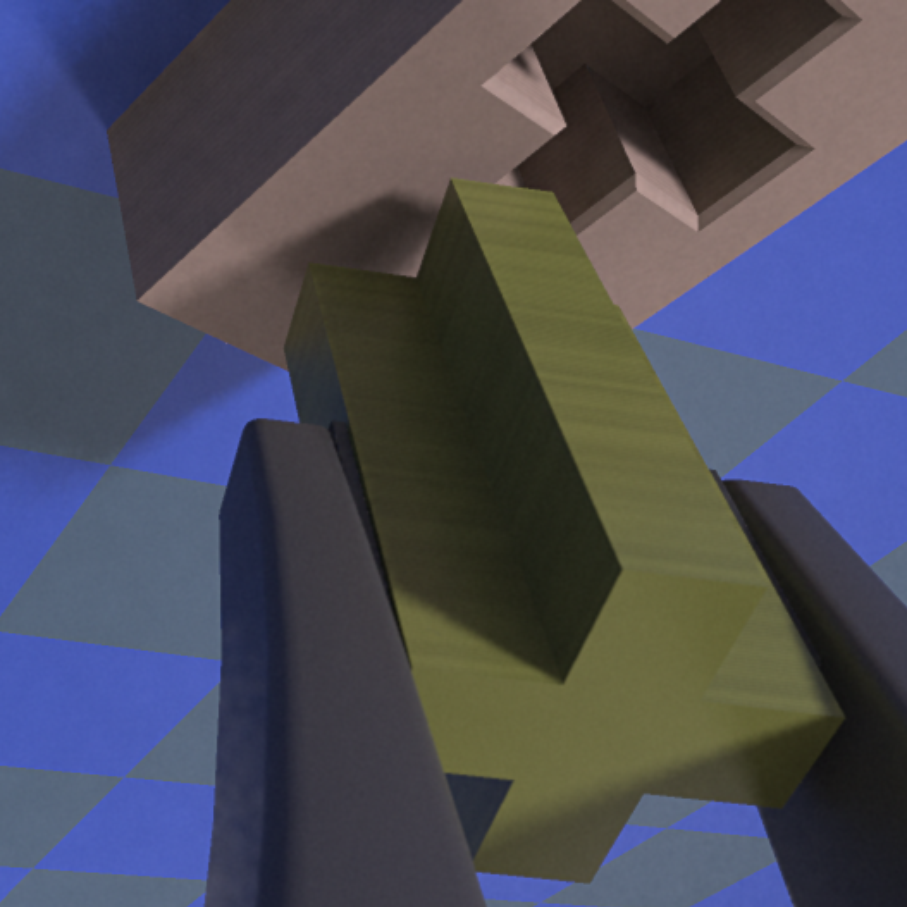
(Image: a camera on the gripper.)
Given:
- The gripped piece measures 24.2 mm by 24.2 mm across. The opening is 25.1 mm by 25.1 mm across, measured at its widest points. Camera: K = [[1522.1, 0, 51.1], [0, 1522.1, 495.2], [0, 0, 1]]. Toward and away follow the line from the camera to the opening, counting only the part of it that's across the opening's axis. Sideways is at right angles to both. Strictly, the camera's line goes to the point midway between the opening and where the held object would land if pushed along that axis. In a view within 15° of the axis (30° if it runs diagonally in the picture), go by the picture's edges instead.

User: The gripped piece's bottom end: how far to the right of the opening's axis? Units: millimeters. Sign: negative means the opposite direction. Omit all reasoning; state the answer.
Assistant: -19
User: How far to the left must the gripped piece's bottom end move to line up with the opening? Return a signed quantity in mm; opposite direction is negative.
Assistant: -19
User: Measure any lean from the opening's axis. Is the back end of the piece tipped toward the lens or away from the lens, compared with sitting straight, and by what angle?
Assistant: Toward the lens, 17°
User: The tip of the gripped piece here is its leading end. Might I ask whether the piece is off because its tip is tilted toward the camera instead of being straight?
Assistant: No
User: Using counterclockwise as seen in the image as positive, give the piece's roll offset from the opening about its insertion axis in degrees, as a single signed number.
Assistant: 28
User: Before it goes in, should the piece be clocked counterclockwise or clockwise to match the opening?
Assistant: clockwise
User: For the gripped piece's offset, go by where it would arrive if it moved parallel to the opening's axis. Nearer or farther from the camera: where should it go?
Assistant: nearer
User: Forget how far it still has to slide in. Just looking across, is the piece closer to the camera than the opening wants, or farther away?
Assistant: farther away
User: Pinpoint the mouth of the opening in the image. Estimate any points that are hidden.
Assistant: (654, 118)
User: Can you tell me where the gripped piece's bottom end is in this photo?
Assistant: (449, 326)
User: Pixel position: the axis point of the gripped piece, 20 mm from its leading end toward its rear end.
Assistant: (509, 487)
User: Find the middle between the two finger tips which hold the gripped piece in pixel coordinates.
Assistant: (503, 494)
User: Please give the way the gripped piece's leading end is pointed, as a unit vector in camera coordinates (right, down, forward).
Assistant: [0.00, -0.62, 0.78]
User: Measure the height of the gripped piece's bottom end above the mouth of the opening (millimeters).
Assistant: 6 mm
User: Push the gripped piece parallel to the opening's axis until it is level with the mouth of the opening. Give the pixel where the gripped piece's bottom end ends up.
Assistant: (431, 272)
